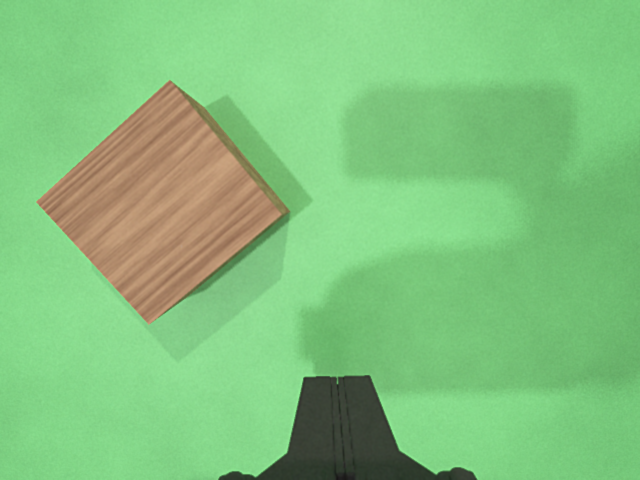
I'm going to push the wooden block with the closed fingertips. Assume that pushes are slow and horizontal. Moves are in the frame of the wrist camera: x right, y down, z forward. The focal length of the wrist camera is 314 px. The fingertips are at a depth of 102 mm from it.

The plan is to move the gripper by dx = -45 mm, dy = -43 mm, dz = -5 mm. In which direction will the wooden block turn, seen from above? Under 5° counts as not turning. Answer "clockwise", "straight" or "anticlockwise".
clockwise

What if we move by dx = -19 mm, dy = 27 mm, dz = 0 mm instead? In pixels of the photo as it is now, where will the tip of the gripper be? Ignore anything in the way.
(278, 474)

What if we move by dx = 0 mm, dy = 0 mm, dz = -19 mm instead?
(341, 427)
